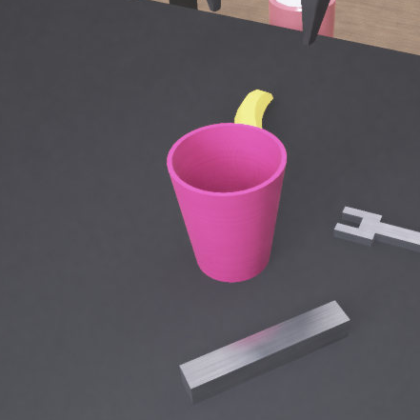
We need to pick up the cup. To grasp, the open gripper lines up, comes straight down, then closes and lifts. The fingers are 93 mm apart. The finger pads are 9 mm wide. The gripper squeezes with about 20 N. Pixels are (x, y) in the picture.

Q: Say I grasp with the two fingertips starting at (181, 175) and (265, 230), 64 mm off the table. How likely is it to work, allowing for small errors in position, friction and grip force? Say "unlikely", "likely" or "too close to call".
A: likely
